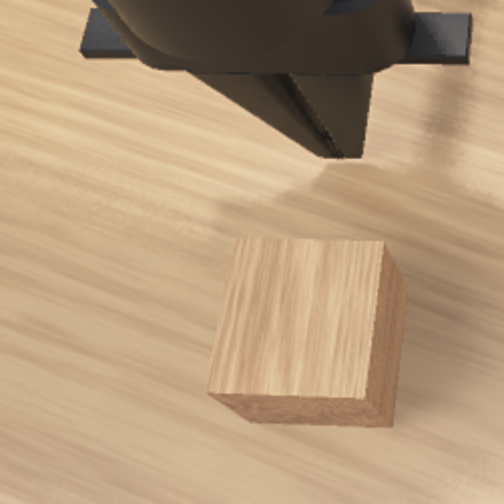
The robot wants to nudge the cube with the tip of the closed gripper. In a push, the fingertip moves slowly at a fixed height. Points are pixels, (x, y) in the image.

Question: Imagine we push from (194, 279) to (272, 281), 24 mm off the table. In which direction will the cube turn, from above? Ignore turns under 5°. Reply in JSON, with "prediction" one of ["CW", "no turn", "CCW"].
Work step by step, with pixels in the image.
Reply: In the image, it goes mostly right.
The center of mass is at (315, 334).
The push's line passes above the center of mass.
Pushing right, above the center of mass, turns it clockwise.
Answer: {"prediction": "CW"}
